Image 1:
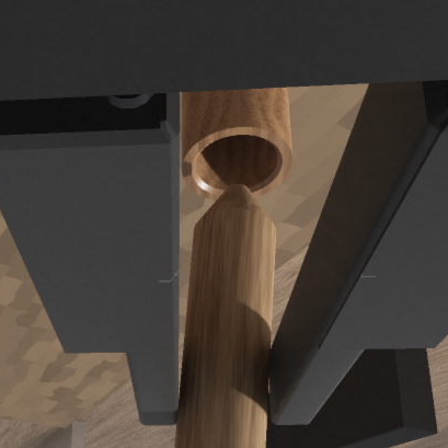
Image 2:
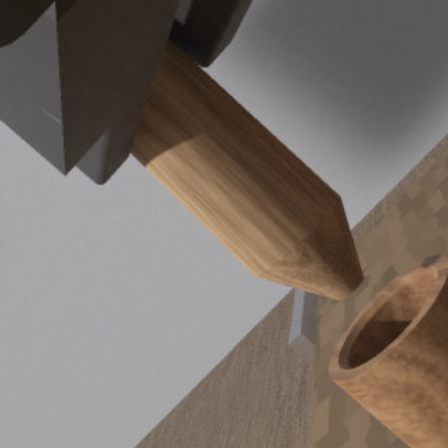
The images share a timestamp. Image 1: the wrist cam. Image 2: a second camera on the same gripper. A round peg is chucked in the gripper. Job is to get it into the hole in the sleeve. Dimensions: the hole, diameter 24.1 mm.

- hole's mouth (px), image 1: (236, 167)
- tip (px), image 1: (237, 190)
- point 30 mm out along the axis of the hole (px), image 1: (240, 256)
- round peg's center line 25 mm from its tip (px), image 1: (232, 267)
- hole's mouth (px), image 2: (386, 317)
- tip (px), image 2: (351, 289)
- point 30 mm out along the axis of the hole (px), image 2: (261, 214)
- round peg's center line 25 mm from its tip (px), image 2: (256, 197)
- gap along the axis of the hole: 8.0 mm
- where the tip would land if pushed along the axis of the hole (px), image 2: (385, 317)
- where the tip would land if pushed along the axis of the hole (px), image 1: (236, 168)
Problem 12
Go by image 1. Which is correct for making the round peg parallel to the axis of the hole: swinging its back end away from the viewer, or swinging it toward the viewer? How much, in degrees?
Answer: toward, 1°
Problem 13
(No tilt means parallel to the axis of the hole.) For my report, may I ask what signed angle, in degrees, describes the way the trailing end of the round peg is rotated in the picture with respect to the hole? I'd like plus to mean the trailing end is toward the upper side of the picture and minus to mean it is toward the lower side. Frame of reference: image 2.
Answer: +4°
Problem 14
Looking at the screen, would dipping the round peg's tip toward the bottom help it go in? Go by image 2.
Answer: No
